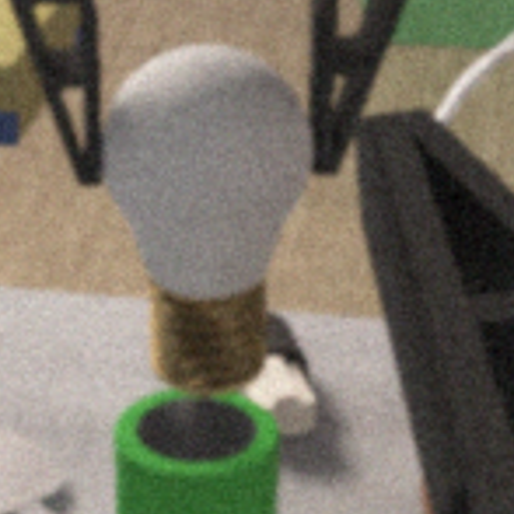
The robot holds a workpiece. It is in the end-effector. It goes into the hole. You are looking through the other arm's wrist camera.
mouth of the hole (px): [196, 429]
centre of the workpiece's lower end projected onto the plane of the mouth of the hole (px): [208, 430]
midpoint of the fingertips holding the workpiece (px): [205, 171]
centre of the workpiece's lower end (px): [208, 366]
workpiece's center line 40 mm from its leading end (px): [205, 120]
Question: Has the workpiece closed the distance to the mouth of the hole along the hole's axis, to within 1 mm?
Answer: no
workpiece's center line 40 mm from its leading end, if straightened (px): [208, 115]
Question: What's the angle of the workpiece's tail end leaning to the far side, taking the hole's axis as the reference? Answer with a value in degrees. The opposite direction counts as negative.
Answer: -1.9
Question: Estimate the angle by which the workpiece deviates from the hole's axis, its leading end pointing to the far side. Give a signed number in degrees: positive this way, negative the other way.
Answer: 1.9
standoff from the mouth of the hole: 11.0 mm
